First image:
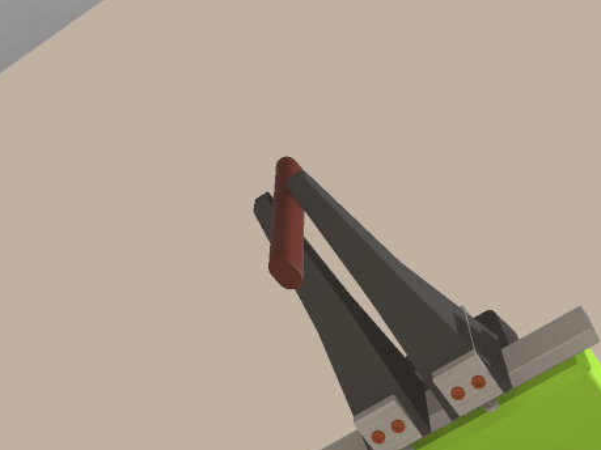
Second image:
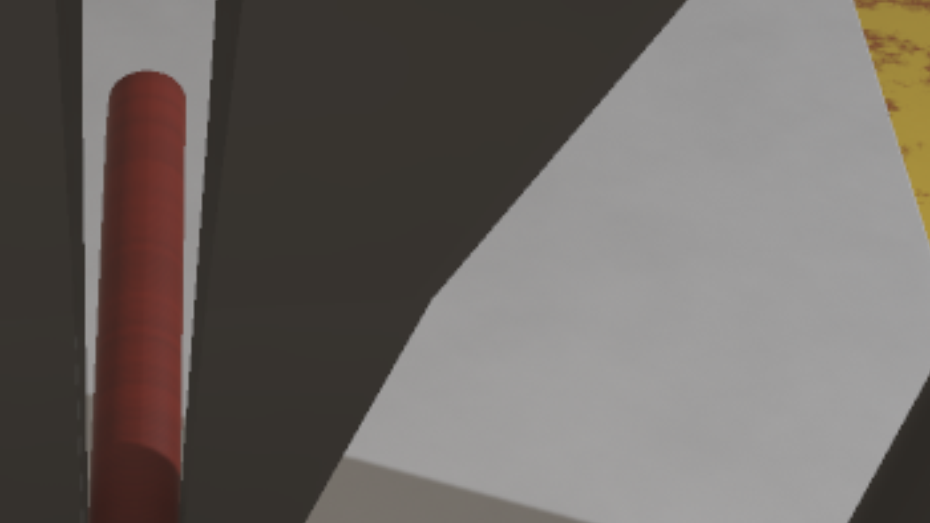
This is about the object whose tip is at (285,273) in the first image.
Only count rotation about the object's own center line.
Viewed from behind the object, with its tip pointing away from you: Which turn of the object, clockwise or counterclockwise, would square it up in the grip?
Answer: Counterclockwise
